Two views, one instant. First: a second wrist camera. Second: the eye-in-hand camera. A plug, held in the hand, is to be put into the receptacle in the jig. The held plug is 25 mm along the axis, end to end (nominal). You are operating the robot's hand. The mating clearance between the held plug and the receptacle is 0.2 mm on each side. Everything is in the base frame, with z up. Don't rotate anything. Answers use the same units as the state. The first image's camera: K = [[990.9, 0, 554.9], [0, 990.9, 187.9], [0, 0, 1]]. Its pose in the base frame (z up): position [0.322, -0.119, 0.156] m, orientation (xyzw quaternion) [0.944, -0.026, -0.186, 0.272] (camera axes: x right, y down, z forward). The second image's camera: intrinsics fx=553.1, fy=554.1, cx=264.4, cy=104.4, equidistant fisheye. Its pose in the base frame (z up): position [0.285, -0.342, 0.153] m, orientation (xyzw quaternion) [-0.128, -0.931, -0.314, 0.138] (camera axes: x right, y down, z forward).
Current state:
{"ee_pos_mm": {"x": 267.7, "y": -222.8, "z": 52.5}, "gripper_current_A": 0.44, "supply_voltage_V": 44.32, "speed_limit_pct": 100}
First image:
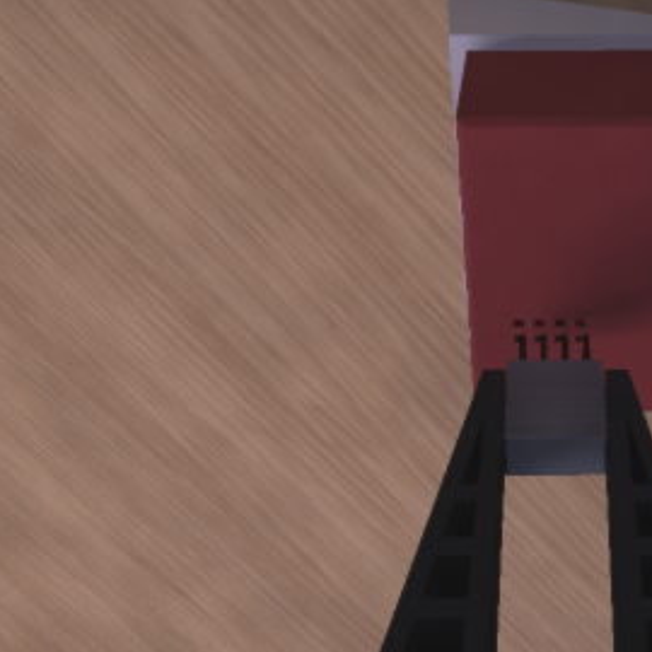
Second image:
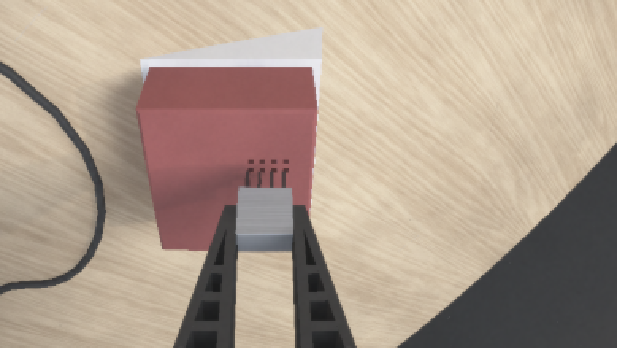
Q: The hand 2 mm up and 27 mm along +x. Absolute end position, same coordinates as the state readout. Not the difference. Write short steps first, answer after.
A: Now at {"x": 267.7, "y": -222.8, "z": 52.5}
Move by {"x": 27.0, "y": 0.0, "z": 2.0}
x: 267.7 + 27.0 = 294.7
y: -222.8 + 0.0 = -222.8
z: 52.5 + 2.0 = 54.5
So: {"x": 294.7, "y": -222.8, "z": 54.5}
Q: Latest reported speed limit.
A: 100%
